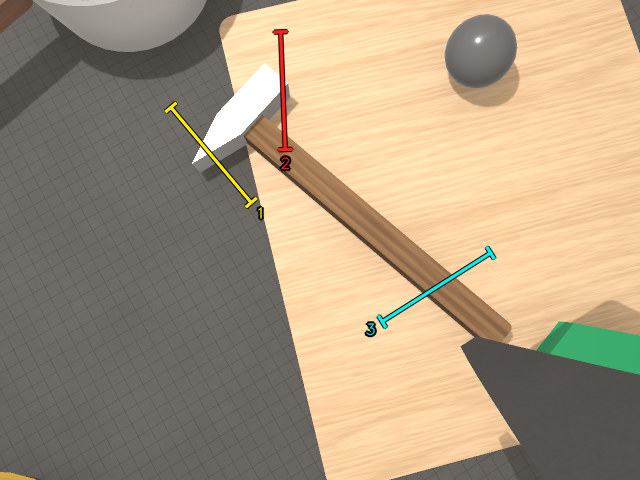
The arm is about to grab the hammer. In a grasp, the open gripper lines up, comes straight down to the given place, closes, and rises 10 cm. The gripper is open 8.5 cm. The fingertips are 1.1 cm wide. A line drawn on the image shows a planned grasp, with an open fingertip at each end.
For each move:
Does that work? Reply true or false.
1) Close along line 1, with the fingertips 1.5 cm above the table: true
